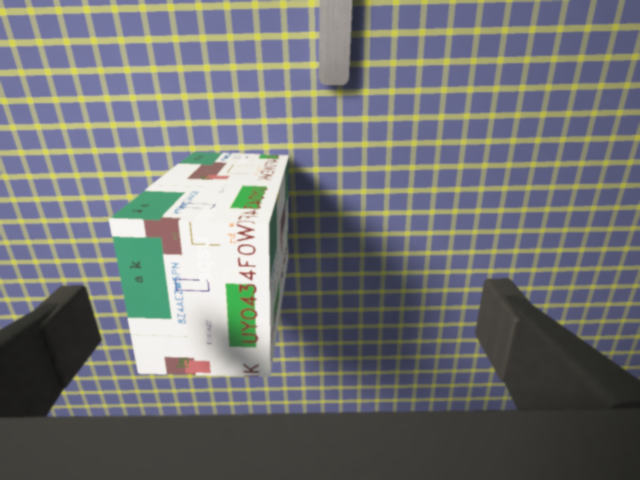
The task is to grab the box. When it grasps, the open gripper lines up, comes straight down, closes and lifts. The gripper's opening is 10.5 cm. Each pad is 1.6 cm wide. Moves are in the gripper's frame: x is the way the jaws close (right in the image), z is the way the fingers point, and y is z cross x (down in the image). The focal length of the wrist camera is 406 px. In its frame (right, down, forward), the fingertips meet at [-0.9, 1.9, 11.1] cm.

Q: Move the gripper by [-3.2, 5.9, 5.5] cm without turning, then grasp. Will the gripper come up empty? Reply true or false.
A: true

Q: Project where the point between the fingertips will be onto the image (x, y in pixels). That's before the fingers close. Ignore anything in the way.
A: [233, 350]

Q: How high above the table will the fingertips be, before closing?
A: 6.8 cm
